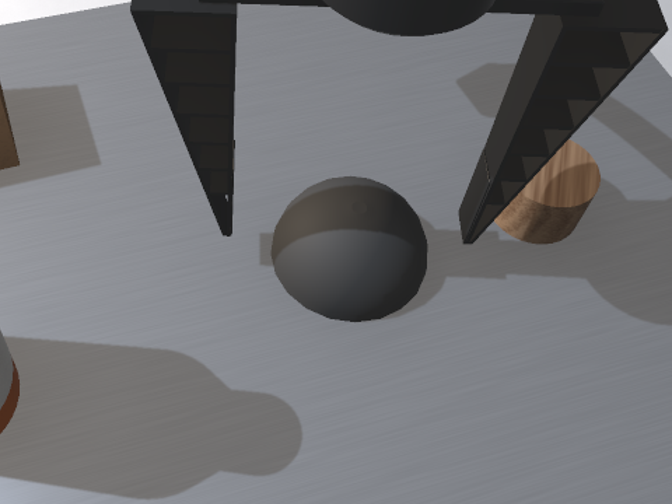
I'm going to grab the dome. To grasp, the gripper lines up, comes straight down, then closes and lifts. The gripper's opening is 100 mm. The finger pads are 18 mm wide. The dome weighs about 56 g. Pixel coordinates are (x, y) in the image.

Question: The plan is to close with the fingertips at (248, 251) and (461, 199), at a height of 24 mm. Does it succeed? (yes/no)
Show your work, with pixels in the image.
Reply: Way in: clear.
The fingers overlap it by 12 mm from their tips.
They meet a corner or a slope.
That's too steep for friction to hold.
Answer: no
